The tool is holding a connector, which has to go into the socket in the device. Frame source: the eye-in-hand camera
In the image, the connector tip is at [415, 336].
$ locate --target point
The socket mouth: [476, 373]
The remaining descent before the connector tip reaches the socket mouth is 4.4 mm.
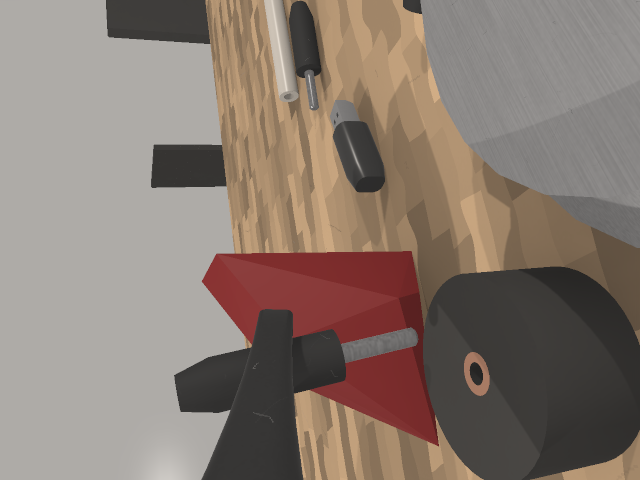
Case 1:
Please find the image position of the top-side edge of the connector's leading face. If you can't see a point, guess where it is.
[413, 329]

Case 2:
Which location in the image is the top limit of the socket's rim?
[474, 362]

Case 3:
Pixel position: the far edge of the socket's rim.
[470, 374]

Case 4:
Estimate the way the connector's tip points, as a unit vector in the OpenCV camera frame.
[0.95, -0.18, 0.25]

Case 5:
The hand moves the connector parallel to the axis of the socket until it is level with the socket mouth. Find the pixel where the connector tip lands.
[433, 333]

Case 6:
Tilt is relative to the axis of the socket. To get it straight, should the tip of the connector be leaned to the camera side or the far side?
Lean it 6° to the far side.

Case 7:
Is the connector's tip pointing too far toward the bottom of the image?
No

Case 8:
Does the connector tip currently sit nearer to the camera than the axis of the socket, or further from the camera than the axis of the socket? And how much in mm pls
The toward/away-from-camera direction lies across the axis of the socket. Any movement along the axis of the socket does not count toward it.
further, 13.8 mm

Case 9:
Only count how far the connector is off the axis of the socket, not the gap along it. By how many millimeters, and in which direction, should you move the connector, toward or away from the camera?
13.8 mm toward the camera

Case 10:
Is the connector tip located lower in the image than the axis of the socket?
no

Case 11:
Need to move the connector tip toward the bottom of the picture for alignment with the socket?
yes
